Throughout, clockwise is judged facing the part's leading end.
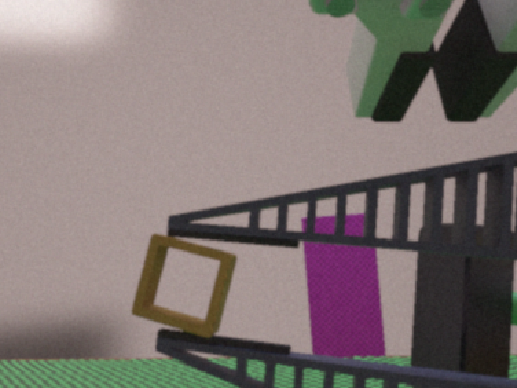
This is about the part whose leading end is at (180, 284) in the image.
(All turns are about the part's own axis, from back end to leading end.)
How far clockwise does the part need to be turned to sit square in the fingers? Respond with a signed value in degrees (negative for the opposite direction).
-9

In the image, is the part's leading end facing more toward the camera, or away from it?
toward

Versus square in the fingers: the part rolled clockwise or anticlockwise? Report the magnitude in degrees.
clockwise, 9°
